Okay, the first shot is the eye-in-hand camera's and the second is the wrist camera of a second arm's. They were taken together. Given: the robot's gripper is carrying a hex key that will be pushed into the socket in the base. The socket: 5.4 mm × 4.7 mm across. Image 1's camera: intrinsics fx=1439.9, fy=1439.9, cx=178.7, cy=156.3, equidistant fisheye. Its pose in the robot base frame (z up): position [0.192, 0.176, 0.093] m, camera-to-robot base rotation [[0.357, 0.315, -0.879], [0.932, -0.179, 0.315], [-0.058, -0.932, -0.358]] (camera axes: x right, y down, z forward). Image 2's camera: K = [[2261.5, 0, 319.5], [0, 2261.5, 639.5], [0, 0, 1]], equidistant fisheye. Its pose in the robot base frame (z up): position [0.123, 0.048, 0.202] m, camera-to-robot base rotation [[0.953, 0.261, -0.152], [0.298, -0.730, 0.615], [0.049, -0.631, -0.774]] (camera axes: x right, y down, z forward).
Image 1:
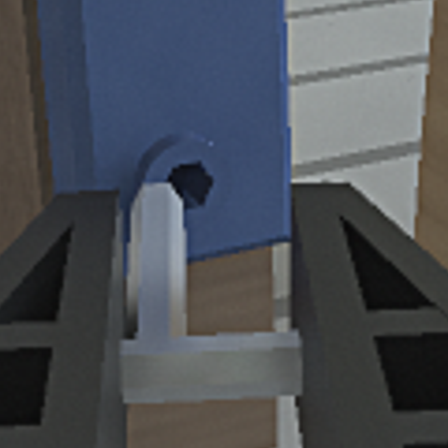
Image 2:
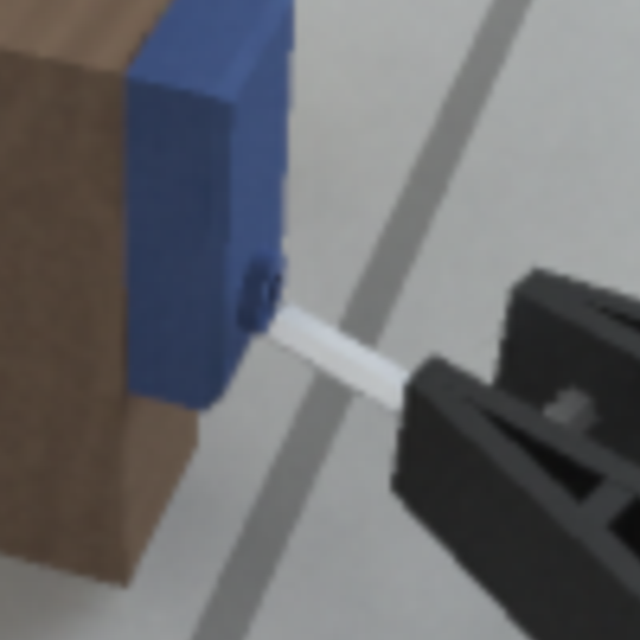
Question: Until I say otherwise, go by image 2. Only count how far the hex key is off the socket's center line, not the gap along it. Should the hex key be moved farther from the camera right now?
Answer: Yes
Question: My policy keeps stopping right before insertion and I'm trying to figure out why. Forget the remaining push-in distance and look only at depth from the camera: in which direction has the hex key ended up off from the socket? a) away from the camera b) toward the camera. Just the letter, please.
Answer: b
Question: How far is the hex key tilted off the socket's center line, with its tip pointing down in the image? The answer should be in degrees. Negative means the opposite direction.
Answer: -15
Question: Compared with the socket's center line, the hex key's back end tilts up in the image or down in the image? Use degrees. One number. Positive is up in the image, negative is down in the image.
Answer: -15
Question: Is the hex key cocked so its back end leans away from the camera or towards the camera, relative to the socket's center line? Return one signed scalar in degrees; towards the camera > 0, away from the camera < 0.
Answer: 15
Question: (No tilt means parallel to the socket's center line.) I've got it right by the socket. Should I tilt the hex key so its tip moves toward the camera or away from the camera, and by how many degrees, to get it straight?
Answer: Tip toward the camera, 15°
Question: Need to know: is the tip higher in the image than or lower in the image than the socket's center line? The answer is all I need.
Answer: lower
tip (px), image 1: (157, 203)
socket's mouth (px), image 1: (188, 186)
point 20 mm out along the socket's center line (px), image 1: (275, 266)
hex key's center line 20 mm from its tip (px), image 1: (155, 302)
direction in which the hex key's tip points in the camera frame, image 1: [-0.01, -0.37, 0.93]
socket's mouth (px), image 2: (273, 293)
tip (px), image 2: (279, 322)
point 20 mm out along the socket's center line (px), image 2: (454, 338)
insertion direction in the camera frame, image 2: [-0.95, -0.26, 0.15]
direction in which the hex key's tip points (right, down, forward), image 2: [-0.79, -0.51, 0.35]
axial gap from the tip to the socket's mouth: 0.20 cm
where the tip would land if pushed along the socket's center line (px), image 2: (261, 317)
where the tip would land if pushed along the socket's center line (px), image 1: (150, 195)
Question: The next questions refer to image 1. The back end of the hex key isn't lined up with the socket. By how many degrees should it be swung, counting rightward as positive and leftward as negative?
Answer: +21°
